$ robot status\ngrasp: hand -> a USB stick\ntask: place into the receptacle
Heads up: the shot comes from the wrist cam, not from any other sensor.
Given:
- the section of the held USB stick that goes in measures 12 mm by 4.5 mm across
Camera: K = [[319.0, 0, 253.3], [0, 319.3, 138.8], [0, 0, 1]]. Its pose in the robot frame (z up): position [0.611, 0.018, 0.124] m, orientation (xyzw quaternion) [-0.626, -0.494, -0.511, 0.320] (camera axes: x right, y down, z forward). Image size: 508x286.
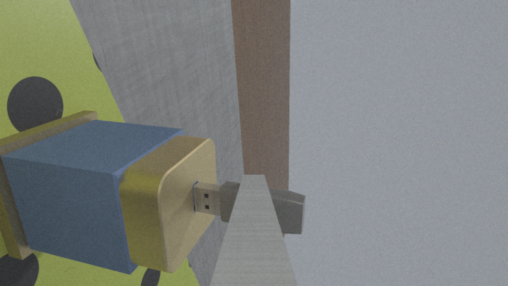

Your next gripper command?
It's lined up and straight, so guide it straight in.

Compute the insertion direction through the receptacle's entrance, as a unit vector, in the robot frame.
[0.00, 0.00, -1.00]

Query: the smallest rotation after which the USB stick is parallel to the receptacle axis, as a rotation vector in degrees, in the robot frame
[0, 0, 0]

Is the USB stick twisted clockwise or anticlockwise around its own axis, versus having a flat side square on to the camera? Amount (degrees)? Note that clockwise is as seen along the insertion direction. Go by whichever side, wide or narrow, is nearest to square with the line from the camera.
anticlockwise, 34 degrees
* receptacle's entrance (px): x=196, y=196
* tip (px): x=196, y=196
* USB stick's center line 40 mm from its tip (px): x=291, y=212
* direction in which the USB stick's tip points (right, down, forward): [-0.96, -0.11, 0.27]
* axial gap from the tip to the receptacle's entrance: 0 mm
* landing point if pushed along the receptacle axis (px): x=196, y=196
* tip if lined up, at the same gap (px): x=196, y=196
